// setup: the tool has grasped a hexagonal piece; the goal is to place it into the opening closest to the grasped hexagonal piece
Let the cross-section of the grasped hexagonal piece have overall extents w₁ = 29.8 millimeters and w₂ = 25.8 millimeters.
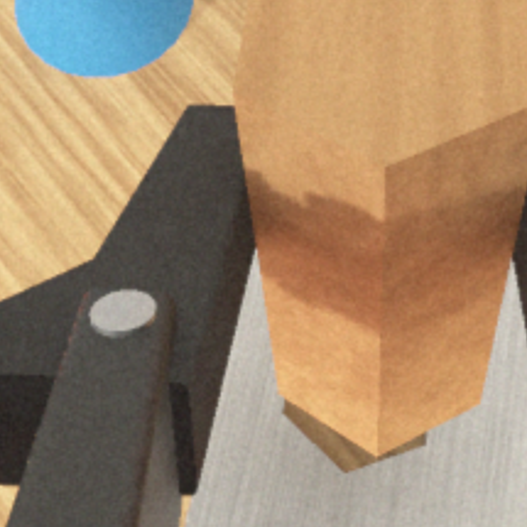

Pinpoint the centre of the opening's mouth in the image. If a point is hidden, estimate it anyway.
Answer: [361, 385]
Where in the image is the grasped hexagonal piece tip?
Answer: [380, 345]
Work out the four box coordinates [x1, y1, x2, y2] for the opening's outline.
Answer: [283, 307, 437, 470]
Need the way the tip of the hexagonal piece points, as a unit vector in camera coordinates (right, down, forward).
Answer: [0.03, 0.67, 0.75]
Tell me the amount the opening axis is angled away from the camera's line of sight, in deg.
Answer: 8
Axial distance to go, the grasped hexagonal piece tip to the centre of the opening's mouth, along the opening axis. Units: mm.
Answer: Unclear when looking along the axis: roughly 39 to 58 mm. A side view would settle it.
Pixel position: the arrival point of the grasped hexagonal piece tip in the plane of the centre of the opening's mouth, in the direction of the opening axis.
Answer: [357, 390]
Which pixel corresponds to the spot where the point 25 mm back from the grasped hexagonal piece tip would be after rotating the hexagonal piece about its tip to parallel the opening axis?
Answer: [399, 307]
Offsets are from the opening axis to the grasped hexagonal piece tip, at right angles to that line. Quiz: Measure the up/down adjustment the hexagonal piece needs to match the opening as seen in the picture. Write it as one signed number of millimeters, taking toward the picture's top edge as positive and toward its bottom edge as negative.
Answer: +0.8 mm
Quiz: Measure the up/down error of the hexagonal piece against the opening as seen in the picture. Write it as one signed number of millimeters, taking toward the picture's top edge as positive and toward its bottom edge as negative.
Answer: -0.8 mm
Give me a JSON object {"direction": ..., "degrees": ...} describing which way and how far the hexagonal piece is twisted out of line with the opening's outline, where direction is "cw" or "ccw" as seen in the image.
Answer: {"direction": "ccw", "degrees": 8}
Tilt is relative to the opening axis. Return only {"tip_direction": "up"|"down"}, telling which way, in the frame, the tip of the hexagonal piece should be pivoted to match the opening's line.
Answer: {"tip_direction": "up"}
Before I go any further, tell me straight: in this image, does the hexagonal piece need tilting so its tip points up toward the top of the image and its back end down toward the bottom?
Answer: Yes
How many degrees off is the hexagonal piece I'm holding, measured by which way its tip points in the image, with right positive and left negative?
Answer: 3°
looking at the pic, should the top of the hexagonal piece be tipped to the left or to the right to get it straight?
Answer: right
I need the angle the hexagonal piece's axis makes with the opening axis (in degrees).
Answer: 18
